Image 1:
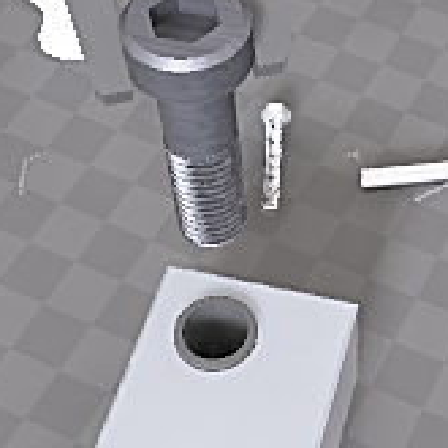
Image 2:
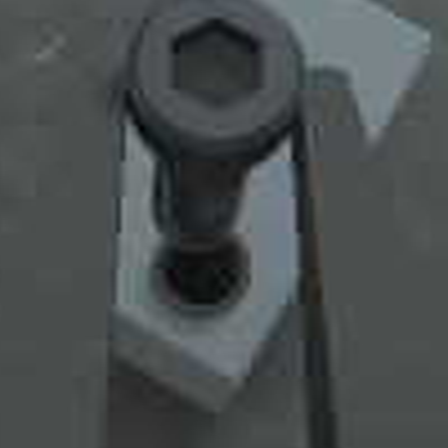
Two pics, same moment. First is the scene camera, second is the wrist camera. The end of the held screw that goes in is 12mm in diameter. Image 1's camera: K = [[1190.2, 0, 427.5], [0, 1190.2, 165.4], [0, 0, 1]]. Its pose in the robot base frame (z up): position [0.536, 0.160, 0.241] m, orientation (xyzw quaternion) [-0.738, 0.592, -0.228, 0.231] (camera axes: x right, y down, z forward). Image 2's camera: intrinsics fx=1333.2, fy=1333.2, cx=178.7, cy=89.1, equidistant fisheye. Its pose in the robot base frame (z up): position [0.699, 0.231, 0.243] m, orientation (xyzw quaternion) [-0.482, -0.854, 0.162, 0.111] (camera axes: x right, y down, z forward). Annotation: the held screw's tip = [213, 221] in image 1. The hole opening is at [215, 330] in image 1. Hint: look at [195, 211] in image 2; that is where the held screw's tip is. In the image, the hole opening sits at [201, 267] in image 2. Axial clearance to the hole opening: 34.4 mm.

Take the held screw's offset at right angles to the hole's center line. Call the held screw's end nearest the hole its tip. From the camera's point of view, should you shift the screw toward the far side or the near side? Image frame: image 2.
The far side
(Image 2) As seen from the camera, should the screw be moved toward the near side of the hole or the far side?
far
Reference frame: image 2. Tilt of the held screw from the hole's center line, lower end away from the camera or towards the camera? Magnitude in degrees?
0°
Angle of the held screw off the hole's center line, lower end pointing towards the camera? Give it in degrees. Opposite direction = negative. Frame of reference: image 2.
0
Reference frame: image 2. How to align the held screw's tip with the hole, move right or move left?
right
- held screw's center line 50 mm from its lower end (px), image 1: [184, 17]
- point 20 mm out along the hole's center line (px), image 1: [206, 275]
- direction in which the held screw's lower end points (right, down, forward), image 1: [-0.06, 0.61, 0.79]
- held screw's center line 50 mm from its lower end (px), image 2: [216, 64]
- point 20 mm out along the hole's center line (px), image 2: [208, 232]
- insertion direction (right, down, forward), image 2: [-0.03, 0.38, 0.92]
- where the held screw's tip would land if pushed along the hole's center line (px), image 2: [185, 274]
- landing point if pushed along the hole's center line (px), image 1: [227, 321]
